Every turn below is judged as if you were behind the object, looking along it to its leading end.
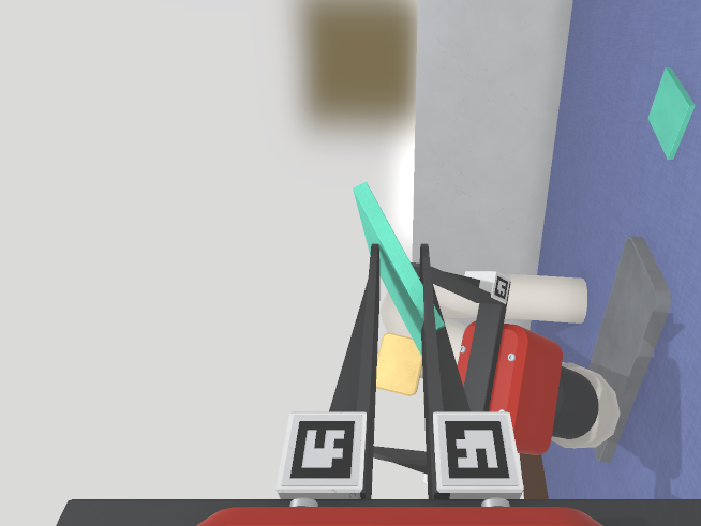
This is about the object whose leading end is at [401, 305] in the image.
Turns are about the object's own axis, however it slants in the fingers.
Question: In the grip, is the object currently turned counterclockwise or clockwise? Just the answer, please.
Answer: Counterclockwise
